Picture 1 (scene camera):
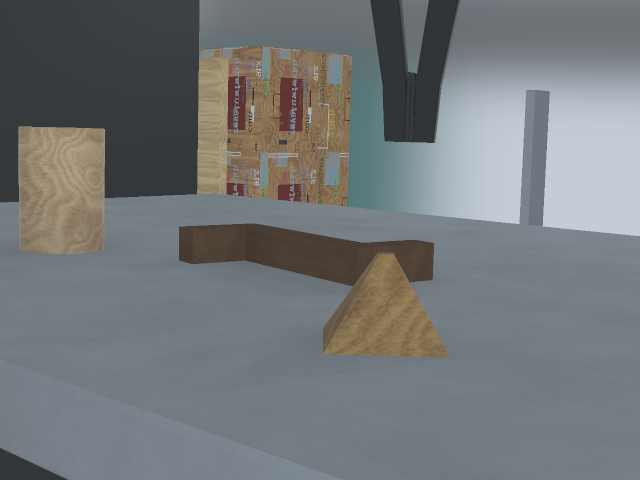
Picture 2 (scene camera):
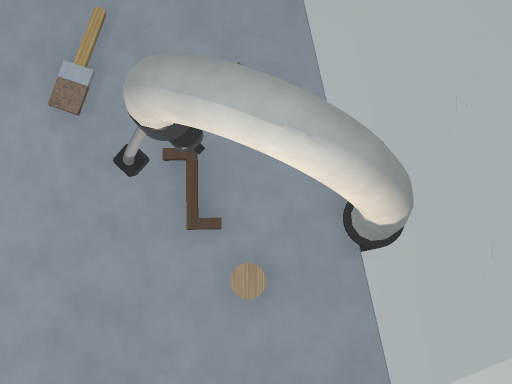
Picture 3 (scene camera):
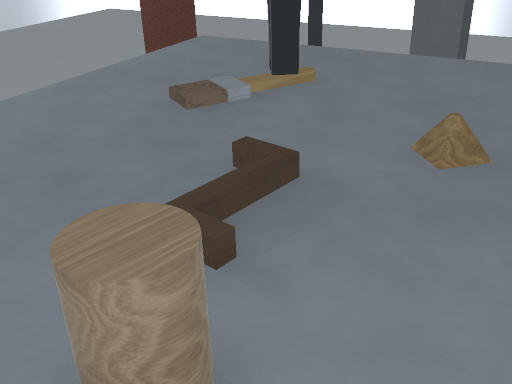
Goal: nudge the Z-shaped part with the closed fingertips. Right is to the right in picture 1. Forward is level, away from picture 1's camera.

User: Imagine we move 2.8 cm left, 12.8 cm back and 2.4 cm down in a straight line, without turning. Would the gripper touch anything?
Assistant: No
